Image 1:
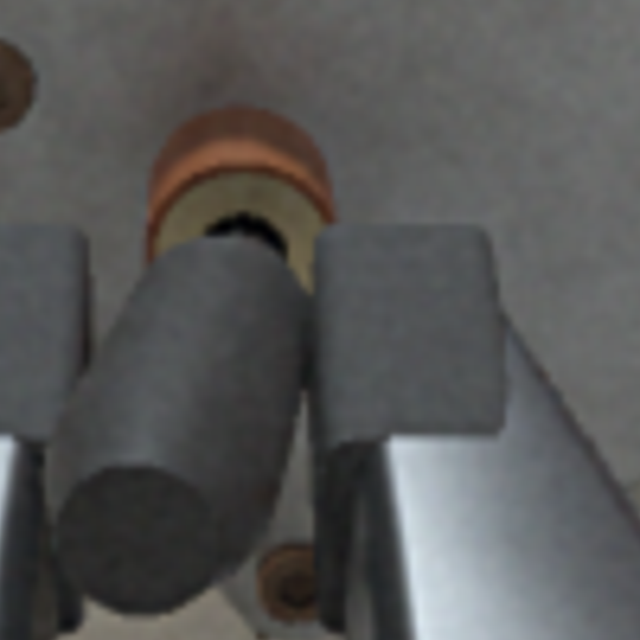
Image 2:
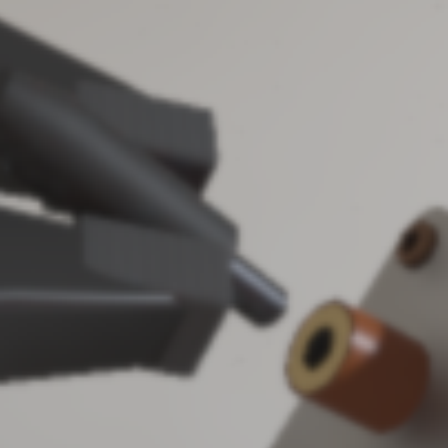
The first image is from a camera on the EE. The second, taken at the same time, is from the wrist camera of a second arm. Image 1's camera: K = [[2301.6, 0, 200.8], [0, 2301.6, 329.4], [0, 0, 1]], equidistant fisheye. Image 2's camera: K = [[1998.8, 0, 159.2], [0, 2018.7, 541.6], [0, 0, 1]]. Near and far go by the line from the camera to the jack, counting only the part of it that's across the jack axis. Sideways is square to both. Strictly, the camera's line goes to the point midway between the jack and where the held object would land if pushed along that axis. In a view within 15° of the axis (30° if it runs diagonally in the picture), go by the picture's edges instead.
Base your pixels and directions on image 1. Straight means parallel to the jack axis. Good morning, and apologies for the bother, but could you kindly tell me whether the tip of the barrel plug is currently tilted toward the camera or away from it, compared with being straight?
Away
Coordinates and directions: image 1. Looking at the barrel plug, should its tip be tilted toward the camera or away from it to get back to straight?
toward
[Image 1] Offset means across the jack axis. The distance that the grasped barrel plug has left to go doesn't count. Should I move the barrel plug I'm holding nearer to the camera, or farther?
I should move it farther.
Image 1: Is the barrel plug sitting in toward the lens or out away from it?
in
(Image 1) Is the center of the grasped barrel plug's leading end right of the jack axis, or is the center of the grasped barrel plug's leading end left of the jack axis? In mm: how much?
left, 0.2 mm
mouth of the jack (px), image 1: (242, 256)
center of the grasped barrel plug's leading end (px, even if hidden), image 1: (240, 277)
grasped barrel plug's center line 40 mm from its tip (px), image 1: (145, 521)
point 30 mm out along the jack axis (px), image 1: (252, 466)
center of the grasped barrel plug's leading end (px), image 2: (276, 312)
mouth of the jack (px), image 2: (319, 348)
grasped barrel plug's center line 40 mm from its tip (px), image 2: (7, 108)
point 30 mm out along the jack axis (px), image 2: (111, 243)
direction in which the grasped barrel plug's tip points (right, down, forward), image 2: [0.72, 0.46, 0.52]
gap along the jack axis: 7.9 mm
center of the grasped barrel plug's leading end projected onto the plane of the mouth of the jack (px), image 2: (327, 339)
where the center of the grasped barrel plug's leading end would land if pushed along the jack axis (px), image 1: (238, 232)
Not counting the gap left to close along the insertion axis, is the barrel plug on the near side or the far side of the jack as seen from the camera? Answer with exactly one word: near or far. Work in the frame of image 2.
near
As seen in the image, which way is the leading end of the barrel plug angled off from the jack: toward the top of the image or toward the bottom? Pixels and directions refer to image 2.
bottom
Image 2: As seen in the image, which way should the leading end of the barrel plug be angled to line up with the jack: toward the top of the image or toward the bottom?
top
